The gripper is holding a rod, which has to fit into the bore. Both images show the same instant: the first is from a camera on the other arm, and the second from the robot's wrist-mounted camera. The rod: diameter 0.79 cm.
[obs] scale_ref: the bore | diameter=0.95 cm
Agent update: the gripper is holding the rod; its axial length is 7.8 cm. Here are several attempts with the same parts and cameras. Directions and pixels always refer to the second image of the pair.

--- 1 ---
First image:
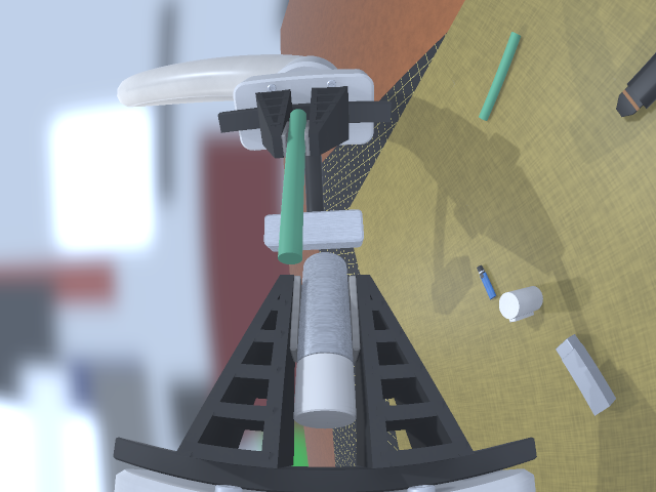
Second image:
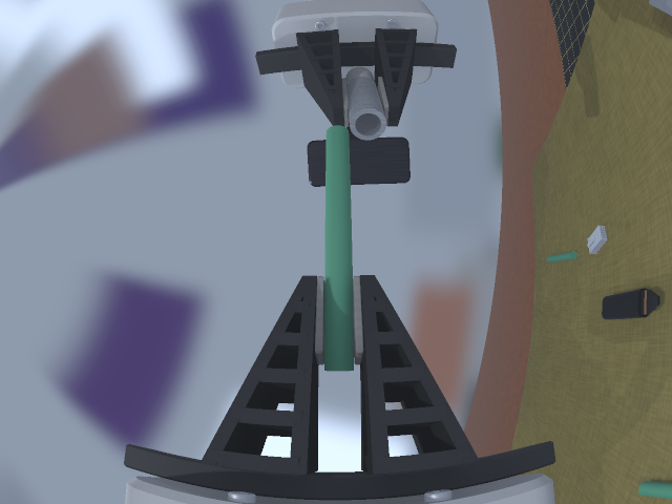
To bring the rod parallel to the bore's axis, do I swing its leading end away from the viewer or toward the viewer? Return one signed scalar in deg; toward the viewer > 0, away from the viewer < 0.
-19
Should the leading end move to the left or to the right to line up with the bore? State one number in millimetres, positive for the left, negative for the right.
-11.1
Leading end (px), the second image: [337, 132]

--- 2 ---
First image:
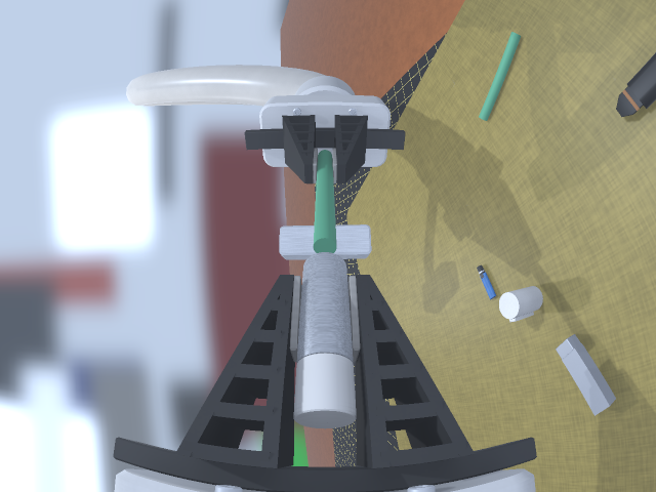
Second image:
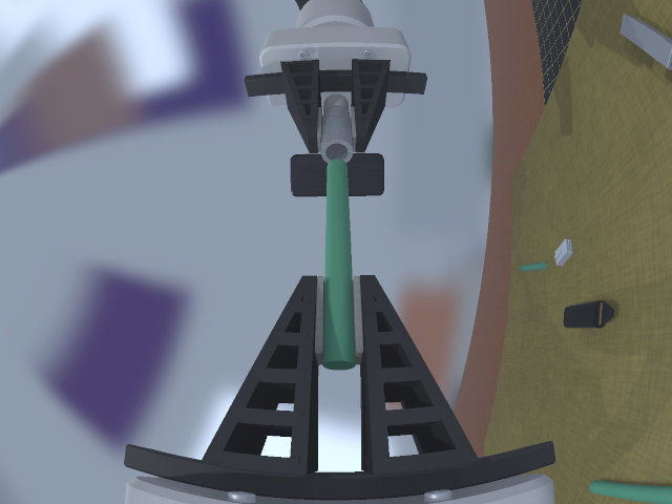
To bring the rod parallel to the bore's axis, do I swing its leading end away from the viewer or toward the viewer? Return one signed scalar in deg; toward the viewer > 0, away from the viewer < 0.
0
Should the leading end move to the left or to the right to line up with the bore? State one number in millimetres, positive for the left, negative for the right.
0.0
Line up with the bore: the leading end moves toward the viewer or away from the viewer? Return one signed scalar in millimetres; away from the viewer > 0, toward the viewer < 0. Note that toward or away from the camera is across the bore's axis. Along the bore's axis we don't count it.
0.0
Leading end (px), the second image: [337, 167]

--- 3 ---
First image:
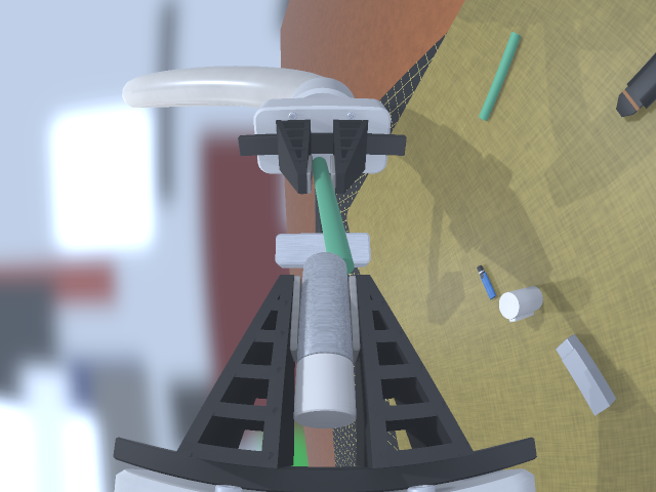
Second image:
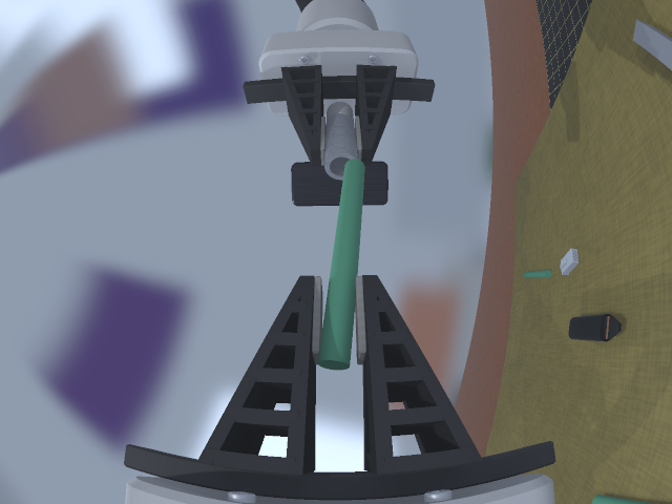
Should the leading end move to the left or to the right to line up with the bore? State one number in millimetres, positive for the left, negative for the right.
5.2
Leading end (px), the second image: [354, 167]

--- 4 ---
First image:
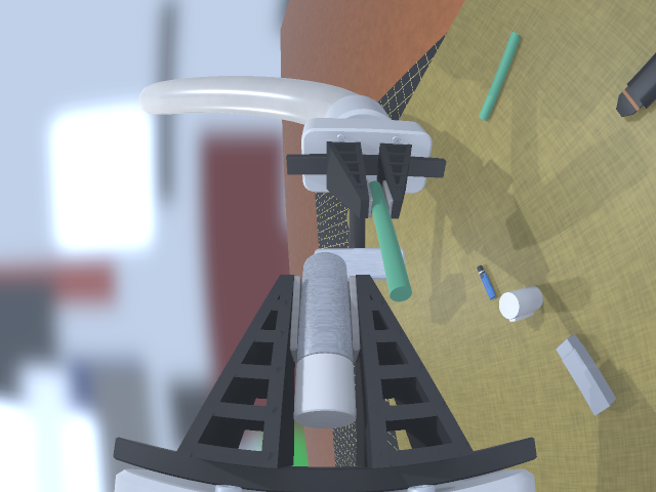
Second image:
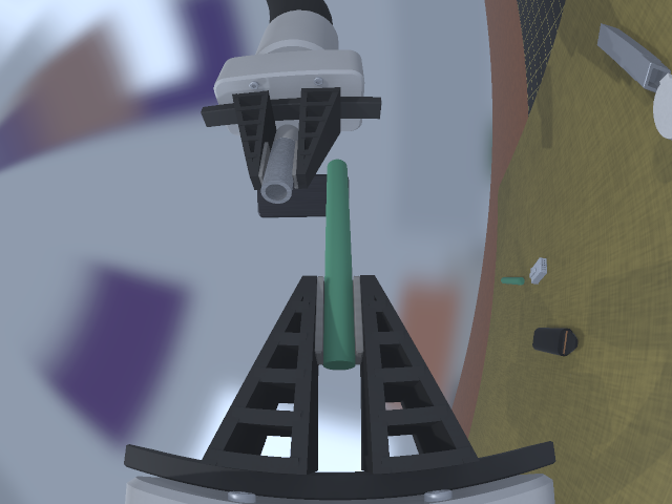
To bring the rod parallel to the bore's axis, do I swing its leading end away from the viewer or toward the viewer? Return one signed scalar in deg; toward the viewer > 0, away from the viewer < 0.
1
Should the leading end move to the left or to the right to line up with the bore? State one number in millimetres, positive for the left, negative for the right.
23.9
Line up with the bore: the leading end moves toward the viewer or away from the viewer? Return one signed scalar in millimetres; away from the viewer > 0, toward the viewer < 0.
17.2
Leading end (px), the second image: [337, 167]
